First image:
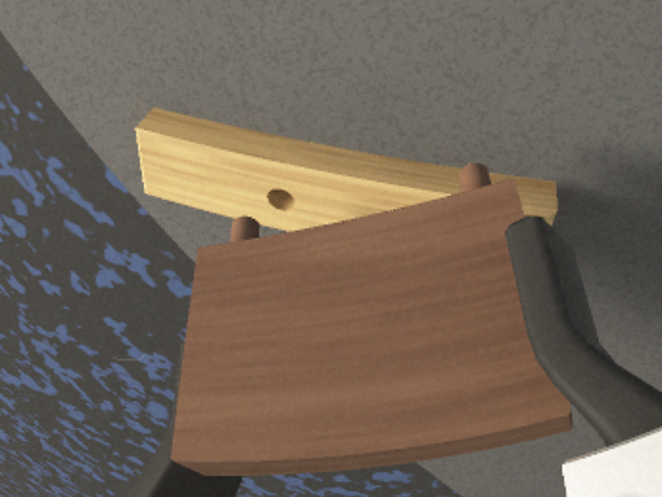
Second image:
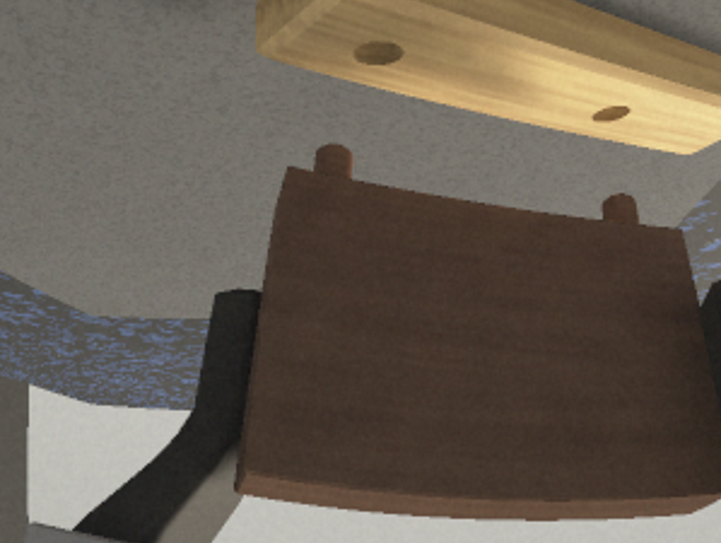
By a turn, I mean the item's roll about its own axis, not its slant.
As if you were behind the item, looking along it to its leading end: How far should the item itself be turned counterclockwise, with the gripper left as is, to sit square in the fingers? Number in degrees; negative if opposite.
17
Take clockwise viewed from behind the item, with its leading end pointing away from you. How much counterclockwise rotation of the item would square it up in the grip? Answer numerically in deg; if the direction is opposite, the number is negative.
17
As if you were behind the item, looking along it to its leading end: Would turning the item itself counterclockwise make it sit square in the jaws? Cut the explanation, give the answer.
Yes
